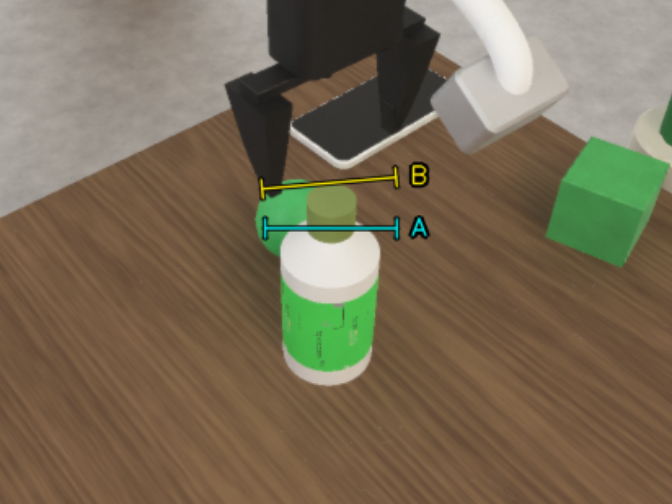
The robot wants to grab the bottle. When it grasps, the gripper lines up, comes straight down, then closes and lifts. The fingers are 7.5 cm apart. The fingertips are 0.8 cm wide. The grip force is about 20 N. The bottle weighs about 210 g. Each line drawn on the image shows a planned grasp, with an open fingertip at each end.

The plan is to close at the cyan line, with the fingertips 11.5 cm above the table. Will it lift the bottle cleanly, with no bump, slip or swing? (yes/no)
yes
